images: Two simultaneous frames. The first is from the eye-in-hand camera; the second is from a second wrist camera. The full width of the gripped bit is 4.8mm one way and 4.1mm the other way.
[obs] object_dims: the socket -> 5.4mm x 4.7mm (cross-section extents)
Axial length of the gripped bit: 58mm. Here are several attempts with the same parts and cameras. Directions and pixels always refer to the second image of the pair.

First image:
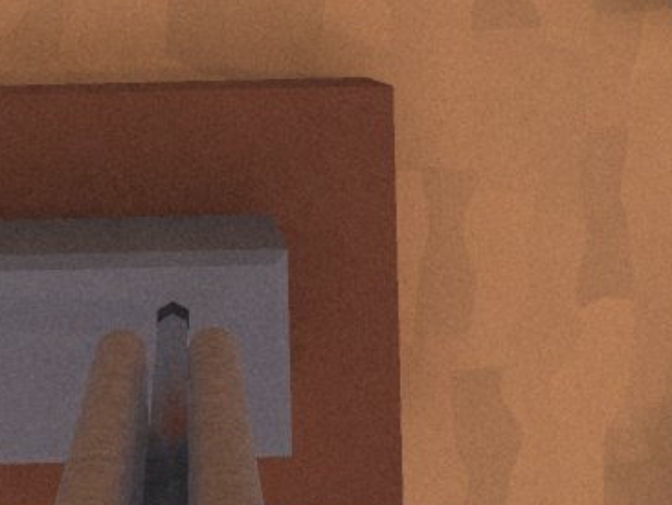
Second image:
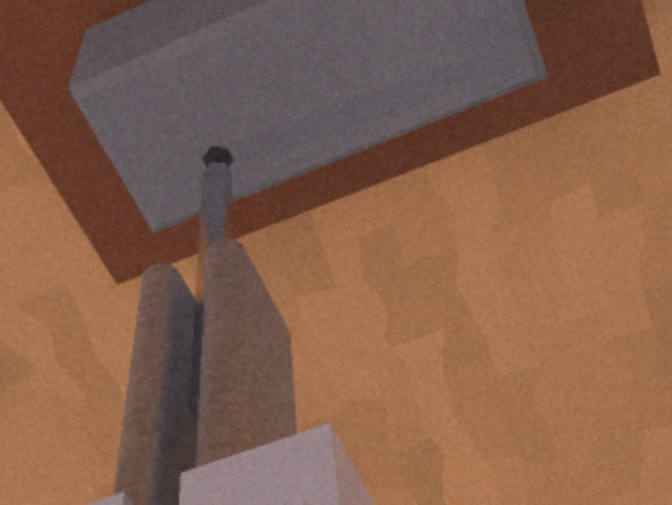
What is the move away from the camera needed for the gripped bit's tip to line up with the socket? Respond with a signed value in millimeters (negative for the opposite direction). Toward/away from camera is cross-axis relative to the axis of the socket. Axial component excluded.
0.0

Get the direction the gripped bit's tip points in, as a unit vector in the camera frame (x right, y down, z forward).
[0.00, -0.56, 0.83]

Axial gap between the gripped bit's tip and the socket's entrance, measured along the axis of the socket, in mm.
4.6 mm

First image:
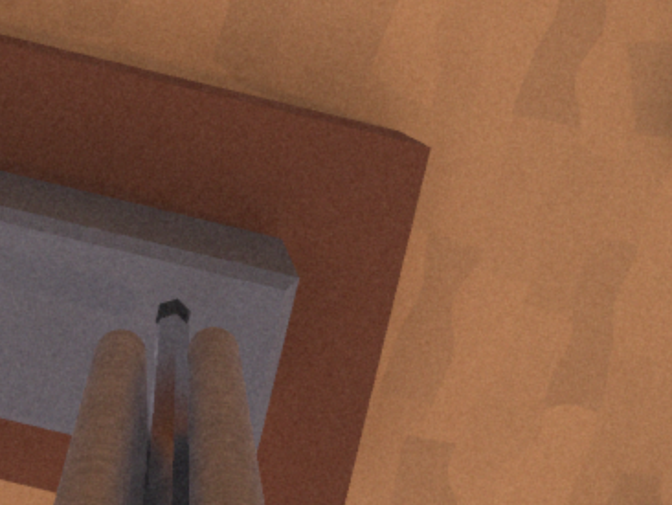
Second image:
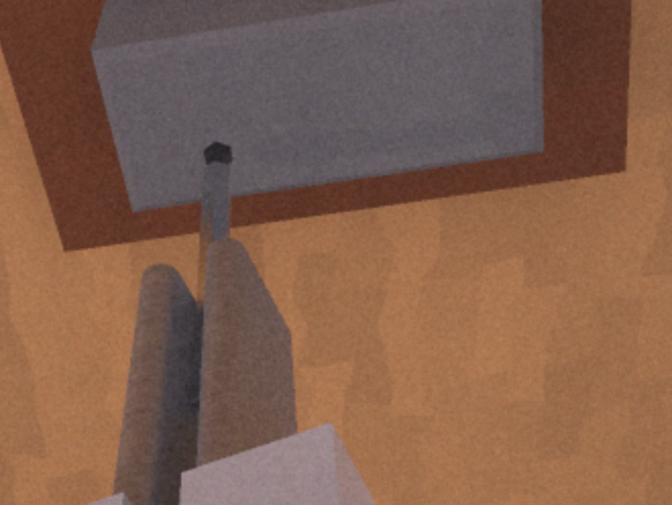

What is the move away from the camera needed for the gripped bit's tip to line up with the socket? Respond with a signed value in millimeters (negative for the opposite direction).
0.0

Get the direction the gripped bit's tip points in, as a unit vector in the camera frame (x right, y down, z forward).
[0.00, -0.56, 0.83]

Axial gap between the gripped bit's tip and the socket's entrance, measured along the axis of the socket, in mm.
6.0 mm

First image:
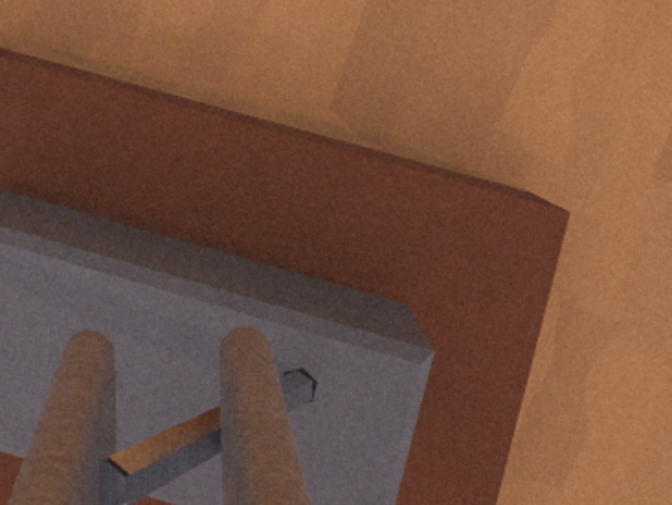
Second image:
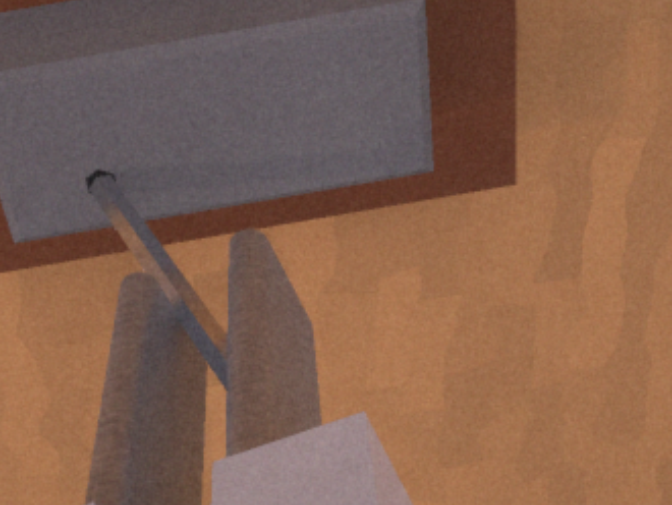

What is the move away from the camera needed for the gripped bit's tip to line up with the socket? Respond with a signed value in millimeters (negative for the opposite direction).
0.0

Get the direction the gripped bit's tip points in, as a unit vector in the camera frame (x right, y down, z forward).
[-0.43, -0.53, 0.73]

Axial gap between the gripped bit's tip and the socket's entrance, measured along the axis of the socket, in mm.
0.9 mm
